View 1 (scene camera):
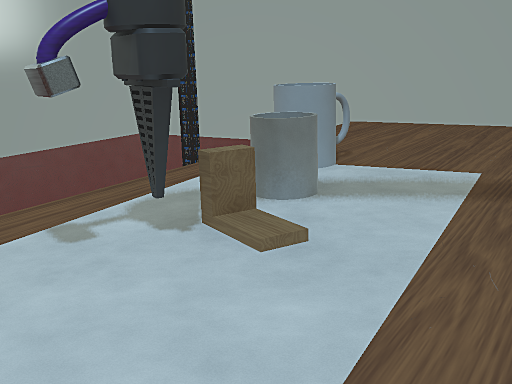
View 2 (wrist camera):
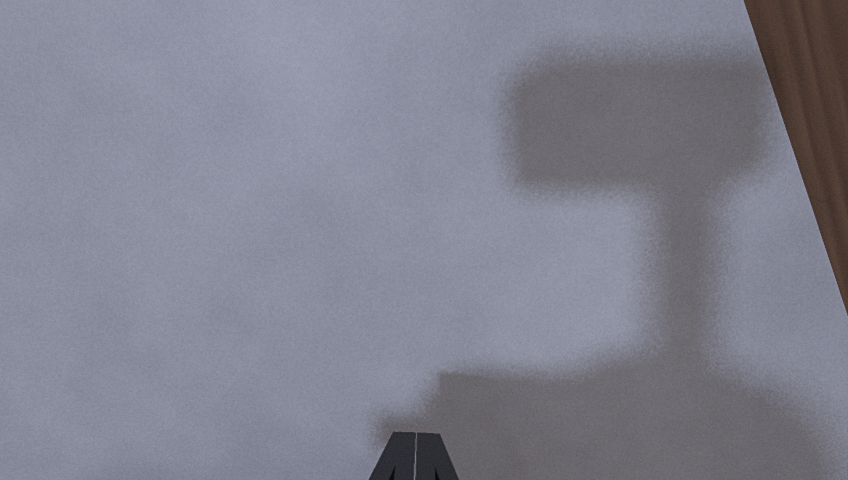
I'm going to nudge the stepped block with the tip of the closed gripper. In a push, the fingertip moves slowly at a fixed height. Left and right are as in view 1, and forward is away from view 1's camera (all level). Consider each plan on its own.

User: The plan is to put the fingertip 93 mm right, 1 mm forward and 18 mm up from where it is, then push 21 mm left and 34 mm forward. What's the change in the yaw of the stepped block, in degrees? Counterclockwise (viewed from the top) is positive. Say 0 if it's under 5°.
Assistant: 20

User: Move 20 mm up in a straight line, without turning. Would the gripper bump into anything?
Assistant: No.

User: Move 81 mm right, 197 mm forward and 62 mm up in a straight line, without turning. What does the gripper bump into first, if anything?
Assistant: Nothing
